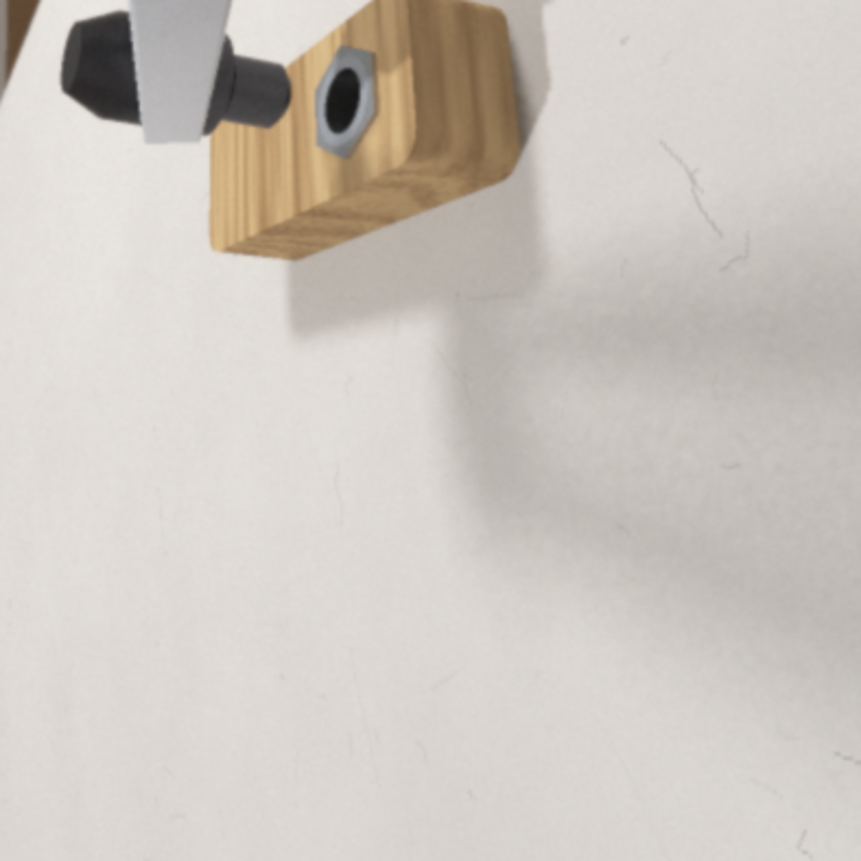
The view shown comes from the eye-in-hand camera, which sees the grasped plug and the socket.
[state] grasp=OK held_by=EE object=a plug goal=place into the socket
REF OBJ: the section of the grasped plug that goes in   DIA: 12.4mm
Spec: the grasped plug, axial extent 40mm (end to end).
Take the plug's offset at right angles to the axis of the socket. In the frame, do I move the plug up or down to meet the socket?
up

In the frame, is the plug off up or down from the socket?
down

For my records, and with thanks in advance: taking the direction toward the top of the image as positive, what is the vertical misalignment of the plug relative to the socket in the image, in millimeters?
-1 mm
